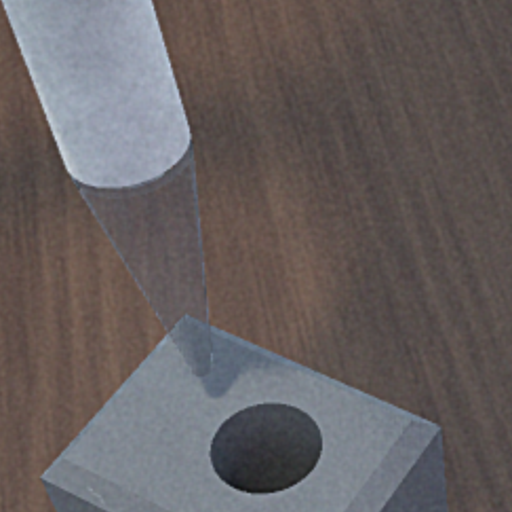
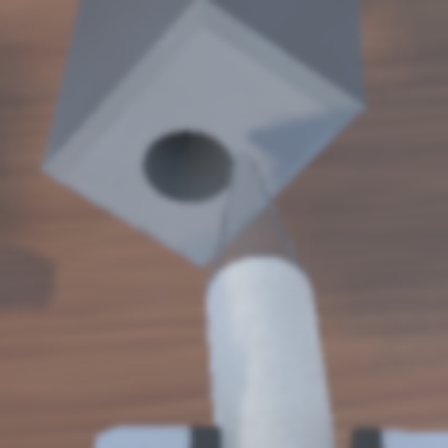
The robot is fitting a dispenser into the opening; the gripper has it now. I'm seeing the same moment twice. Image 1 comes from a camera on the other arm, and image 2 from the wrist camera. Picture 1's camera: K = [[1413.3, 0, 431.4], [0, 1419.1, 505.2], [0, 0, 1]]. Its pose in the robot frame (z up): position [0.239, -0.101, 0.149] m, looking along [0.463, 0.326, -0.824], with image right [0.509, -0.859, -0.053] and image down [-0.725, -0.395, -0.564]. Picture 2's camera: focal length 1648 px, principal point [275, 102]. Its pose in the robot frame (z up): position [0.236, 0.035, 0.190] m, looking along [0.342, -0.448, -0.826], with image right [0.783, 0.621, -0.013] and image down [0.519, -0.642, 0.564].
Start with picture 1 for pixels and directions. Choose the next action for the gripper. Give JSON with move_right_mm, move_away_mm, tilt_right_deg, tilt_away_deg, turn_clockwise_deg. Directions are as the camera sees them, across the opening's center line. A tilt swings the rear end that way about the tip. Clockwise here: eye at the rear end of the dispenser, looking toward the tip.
{"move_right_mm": 3.3, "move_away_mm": -6.3, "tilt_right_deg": 2, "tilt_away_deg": -6, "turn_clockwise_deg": 0}
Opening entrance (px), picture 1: [266, 447]
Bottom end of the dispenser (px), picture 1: [202, 368]
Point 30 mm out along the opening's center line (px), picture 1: [197, 171]
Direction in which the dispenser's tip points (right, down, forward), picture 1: [0.11, 0.63, 0.77]
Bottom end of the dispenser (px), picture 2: [243, 158]
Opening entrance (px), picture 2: [188, 167]
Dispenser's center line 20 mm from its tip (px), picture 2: [257, 283]
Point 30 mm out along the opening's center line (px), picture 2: [168, 373]
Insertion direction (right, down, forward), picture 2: [0.01, -0.56, 0.83]
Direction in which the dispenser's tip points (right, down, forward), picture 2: [-0.08, -0.52, 0.85]
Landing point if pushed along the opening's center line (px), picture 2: [244, 133]
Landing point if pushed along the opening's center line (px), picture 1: [212, 400]
